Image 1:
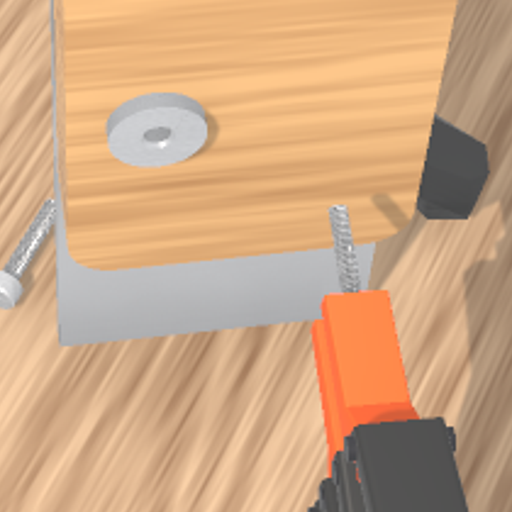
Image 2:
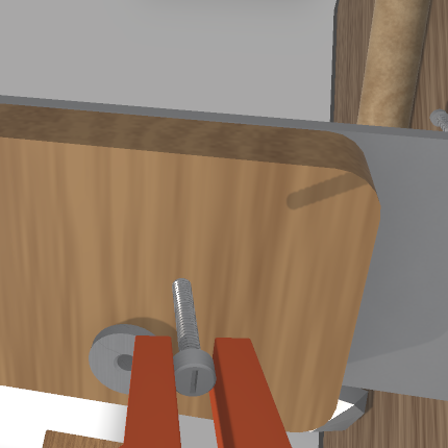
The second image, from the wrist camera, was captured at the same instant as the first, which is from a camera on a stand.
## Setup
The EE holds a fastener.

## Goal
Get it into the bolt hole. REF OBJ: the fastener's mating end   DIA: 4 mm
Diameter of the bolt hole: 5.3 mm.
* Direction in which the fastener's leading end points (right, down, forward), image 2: [0.00, -0.48, 0.88]
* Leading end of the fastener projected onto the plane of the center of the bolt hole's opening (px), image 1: [326, 159]
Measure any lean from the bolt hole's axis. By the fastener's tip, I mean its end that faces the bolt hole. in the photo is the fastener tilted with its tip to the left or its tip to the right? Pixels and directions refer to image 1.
right
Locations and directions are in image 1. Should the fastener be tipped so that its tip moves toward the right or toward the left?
Its tip should move toward the left.
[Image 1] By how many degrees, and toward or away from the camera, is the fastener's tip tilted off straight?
11 degrees, toward the camera.
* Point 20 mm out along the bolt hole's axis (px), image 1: [172, 222]
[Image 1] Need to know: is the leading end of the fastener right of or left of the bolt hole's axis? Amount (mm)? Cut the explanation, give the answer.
Right, 32.1 mm
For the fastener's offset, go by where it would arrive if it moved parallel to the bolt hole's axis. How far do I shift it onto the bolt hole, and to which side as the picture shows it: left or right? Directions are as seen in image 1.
32.1 mm to the left
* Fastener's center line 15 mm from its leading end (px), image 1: [349, 279]
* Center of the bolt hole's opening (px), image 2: [126, 364]
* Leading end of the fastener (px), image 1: [337, 208]
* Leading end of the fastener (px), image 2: [181, 285]
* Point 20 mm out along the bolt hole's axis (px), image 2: [109, 426]
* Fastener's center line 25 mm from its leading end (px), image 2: [192, 373]
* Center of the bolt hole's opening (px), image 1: [158, 137]
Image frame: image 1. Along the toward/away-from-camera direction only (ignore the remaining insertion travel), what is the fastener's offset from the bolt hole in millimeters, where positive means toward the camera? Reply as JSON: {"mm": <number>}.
{"mm": -19.1}
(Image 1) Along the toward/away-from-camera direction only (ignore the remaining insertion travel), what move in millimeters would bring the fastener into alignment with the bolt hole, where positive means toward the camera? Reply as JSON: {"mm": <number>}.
{"mm": 19.1}
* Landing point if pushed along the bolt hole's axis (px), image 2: [188, 254]
